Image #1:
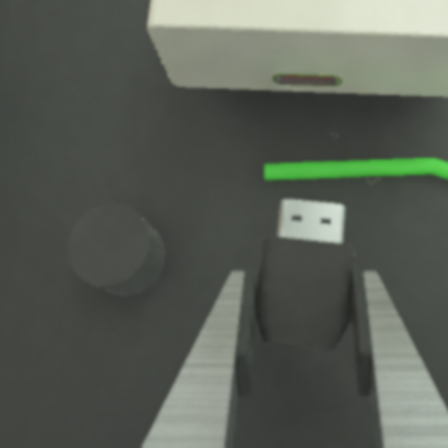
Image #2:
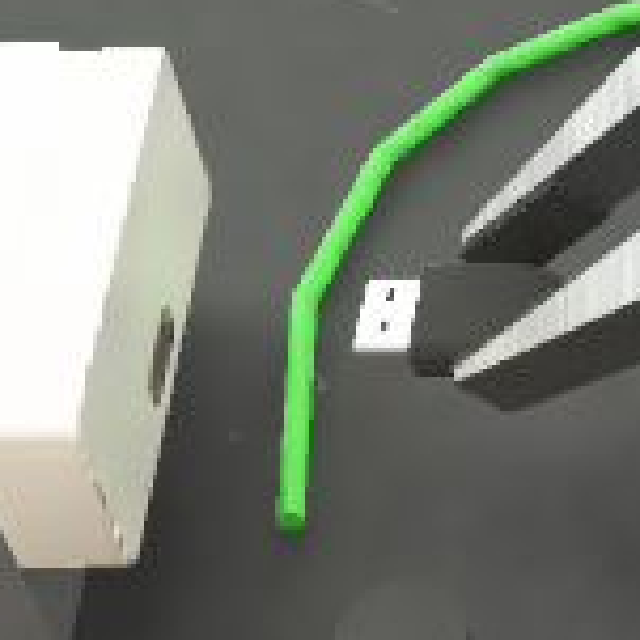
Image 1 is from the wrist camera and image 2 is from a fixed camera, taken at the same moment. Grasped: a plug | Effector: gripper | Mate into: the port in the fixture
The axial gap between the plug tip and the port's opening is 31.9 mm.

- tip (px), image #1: [313, 204]
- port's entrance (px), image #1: [307, 80]
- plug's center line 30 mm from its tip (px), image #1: [299, 345]
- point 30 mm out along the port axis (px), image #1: [302, 199]
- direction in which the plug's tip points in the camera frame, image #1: [0.10, -0.89, 0.45]
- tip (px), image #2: [363, 320]
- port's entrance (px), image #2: [161, 355]
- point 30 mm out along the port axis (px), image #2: [354, 349]
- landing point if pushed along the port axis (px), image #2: [157, 326]
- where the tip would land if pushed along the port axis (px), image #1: [317, 74]
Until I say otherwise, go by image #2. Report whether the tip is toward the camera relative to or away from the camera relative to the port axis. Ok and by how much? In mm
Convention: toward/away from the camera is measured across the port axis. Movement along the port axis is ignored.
toward, 1.4 mm
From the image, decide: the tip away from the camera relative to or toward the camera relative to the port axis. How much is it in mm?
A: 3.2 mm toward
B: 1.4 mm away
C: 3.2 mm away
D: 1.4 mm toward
D
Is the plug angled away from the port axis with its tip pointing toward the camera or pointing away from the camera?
away
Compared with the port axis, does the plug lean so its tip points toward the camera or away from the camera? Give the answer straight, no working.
away
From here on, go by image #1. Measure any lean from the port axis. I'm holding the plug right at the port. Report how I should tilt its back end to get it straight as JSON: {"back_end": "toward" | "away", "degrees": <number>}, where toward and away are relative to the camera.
{"back_end": "away", "degrees": 2.9}
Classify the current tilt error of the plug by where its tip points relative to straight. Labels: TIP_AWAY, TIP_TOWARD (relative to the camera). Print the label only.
TIP_AWAY
